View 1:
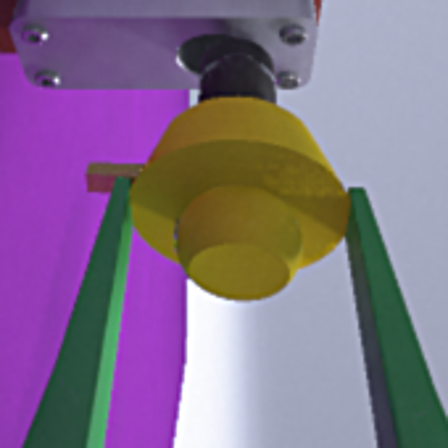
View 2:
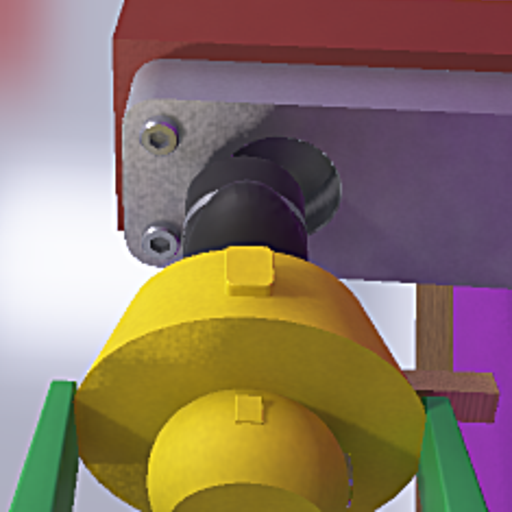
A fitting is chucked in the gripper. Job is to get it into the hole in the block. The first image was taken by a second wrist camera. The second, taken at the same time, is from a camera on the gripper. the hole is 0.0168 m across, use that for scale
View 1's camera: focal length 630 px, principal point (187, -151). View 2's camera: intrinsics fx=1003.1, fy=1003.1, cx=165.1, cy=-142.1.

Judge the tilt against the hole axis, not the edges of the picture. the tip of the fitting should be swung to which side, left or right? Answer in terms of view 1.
left
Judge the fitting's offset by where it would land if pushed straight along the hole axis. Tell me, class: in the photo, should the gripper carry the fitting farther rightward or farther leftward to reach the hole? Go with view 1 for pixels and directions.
It should carry it farther leftward.
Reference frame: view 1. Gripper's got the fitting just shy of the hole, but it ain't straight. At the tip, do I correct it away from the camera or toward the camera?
Toward
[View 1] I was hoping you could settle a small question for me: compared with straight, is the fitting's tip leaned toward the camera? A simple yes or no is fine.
No
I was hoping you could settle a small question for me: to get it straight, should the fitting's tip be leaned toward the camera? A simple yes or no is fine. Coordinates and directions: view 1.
Yes
